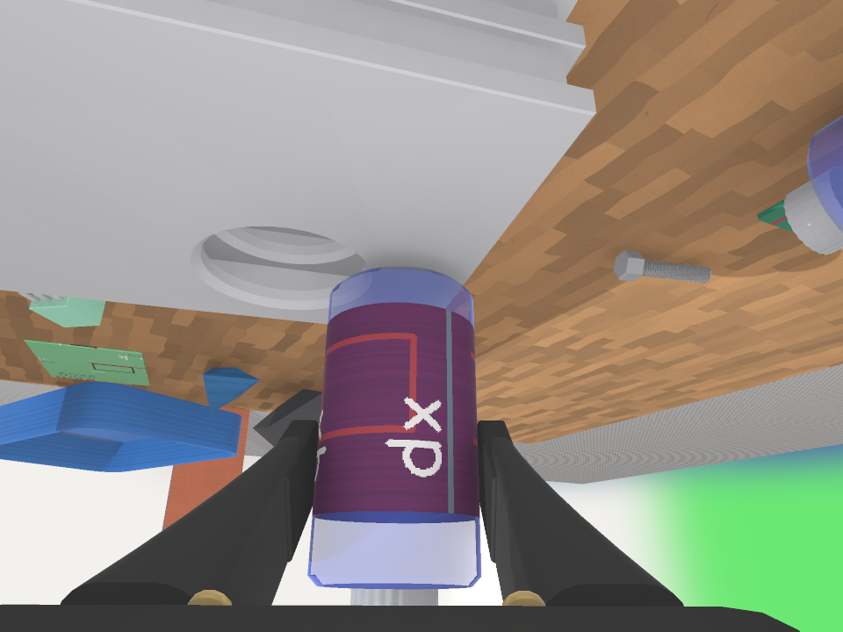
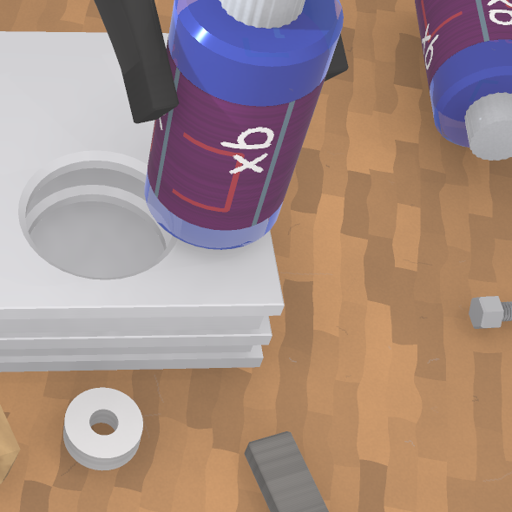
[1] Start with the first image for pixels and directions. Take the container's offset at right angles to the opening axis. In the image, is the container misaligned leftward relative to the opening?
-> No
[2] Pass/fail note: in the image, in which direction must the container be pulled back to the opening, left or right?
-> Left
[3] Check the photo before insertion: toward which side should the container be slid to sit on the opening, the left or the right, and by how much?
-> The left, 30.7 mm
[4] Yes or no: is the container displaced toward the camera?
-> No
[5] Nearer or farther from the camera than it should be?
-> farther
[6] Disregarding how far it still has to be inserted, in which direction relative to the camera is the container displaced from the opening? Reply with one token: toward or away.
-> away
